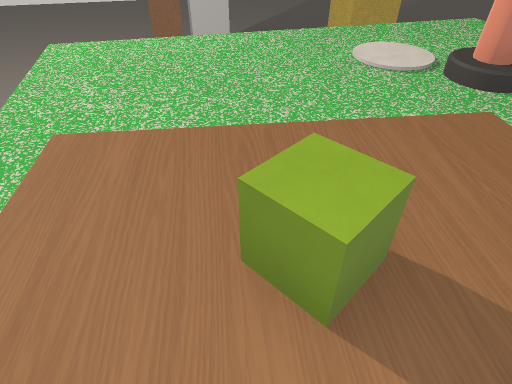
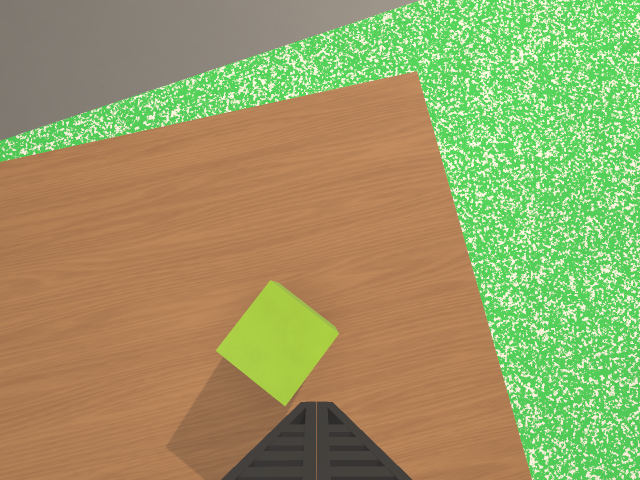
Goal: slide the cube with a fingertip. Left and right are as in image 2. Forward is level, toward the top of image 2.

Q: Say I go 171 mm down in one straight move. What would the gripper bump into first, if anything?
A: The cube
